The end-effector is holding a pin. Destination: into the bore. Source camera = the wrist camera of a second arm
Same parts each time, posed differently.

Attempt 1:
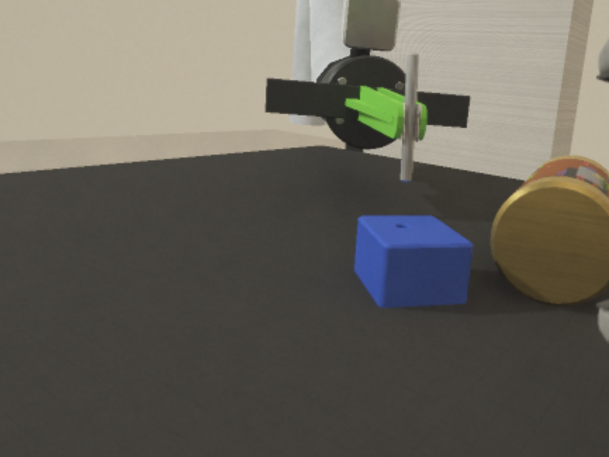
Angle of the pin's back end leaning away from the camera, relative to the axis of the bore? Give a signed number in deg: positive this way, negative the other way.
0.8

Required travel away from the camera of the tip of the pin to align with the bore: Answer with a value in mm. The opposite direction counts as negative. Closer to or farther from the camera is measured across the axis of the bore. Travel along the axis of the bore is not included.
0.1

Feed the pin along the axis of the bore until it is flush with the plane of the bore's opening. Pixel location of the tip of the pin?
[401, 225]

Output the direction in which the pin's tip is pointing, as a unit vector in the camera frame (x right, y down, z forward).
[-0.05, 0.98, 0.19]

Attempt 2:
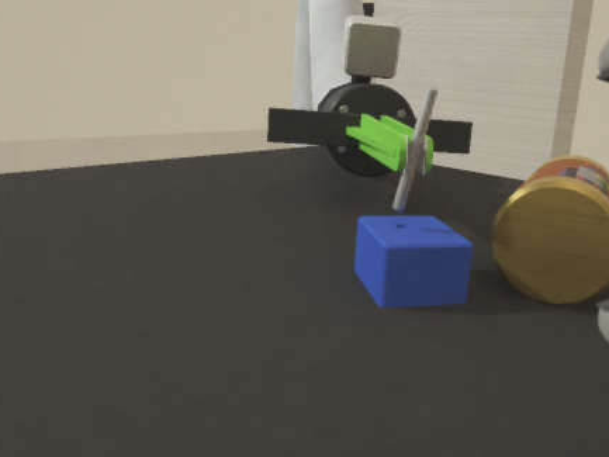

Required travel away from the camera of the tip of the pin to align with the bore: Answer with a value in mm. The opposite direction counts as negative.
3.4

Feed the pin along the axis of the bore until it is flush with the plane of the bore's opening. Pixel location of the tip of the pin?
[396, 227]

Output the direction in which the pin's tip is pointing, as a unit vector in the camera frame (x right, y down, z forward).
[-0.26, 0.94, 0.20]
